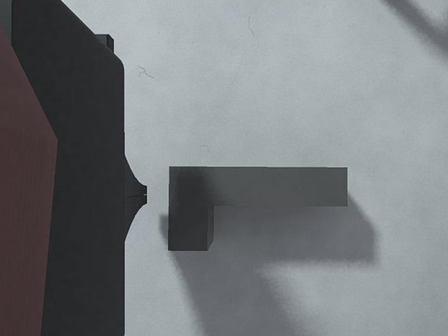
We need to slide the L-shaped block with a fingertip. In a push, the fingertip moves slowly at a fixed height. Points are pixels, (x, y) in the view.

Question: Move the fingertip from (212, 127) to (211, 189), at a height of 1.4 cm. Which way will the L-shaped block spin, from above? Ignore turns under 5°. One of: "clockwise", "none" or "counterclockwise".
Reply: counterclockwise
